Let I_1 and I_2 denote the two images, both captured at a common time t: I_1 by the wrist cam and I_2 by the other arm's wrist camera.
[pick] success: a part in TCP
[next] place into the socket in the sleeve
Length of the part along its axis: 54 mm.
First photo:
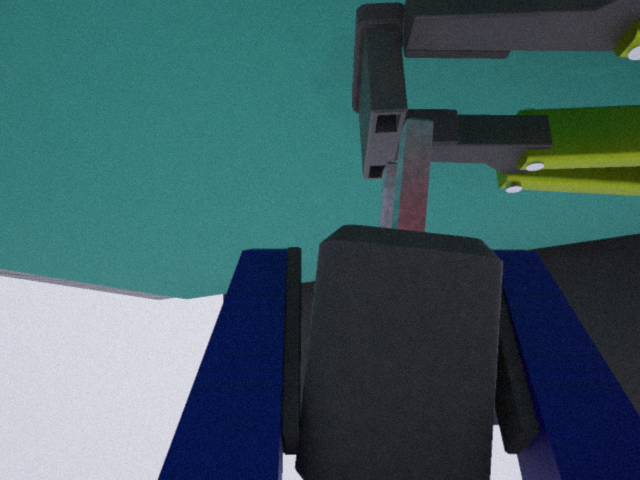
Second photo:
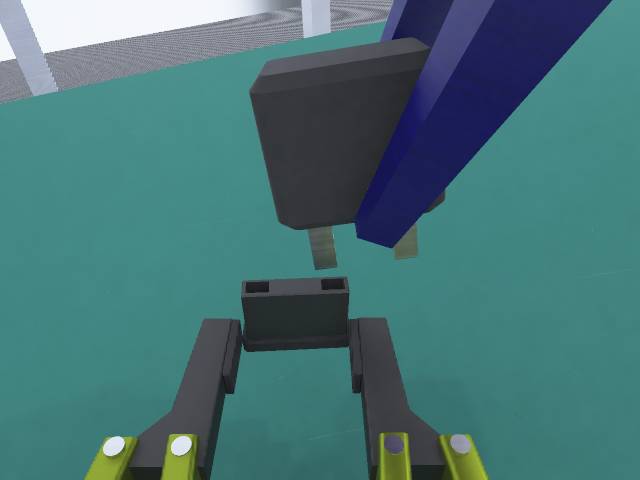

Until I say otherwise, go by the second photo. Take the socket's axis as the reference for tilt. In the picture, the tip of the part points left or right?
right

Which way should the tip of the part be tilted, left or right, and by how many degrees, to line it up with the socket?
Left, 9 degrees

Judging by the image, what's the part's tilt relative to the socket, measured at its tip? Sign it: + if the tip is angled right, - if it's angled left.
9°

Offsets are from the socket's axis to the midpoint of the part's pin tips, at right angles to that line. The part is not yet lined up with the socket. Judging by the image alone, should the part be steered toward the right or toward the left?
Toward the left

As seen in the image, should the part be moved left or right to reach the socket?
Left

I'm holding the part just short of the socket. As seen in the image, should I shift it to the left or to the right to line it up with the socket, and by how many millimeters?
To the left, 19.8 mm

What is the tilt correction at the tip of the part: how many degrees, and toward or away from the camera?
8° away from the camera

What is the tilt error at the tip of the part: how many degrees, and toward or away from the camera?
8° toward the camera

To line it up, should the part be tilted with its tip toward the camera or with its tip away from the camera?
Tilt it 8° with its tip away from the camera.

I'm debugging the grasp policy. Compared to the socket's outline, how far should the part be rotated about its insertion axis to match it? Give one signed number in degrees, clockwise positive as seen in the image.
-3°

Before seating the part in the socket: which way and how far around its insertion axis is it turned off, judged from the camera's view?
clockwise 3°
